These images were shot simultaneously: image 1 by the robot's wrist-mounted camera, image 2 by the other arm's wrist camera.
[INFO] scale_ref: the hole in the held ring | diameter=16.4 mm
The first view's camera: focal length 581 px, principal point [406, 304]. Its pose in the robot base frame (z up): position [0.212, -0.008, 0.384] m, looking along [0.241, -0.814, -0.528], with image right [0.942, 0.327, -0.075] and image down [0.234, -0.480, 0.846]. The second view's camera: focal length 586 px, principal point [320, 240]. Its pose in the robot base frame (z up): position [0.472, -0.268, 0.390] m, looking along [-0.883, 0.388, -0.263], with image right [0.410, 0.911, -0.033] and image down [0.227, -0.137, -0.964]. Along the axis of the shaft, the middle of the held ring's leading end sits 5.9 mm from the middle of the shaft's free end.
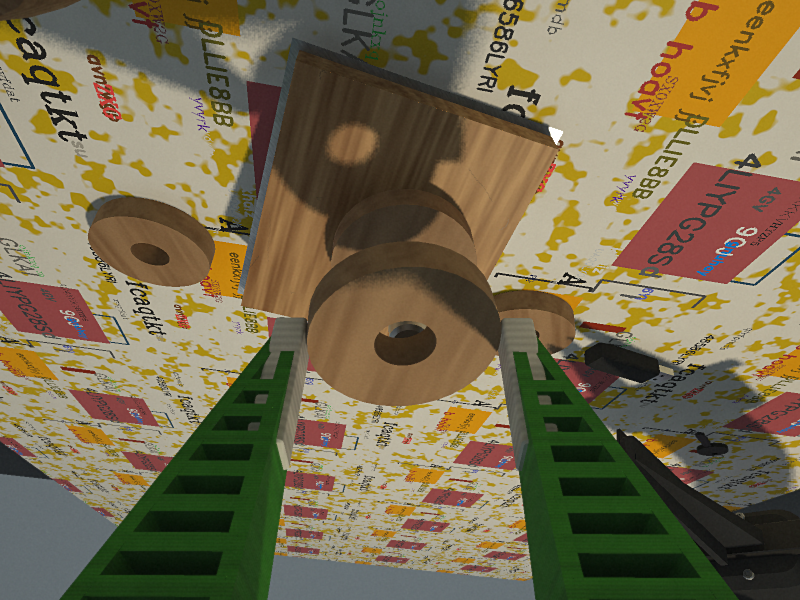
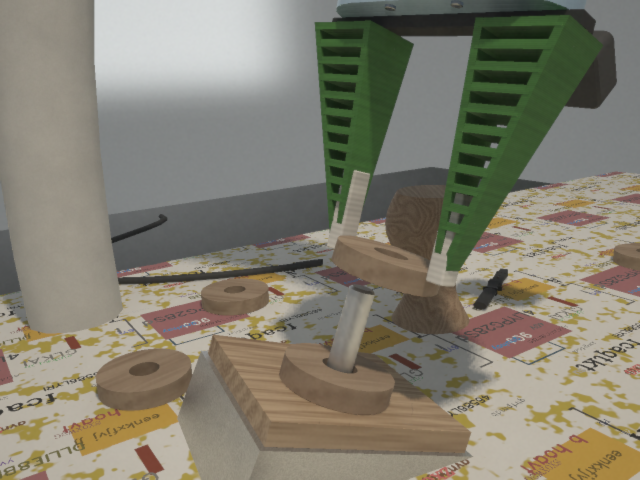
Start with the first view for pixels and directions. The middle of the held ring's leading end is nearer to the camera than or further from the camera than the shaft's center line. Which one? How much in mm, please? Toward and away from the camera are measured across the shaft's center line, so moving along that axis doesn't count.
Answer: Nearer, 15 mm
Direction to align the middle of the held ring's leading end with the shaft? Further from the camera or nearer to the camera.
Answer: Further
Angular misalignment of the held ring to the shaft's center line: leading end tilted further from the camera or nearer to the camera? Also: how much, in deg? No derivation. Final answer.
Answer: Nearer, 1 deg
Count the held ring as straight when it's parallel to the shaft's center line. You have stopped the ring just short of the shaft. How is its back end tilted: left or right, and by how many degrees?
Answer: Right, 3°
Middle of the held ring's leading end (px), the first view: [402, 316]
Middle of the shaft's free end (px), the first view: [408, 341]
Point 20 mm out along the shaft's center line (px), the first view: [411, 392]
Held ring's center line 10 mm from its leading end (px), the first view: [405, 342]
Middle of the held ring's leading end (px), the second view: [383, 275]
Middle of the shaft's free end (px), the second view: [362, 287]
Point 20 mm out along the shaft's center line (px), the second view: [375, 244]
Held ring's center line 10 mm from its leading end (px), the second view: [390, 254]
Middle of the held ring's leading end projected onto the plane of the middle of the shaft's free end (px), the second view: [380, 287]
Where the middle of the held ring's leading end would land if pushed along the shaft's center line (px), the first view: [401, 302]
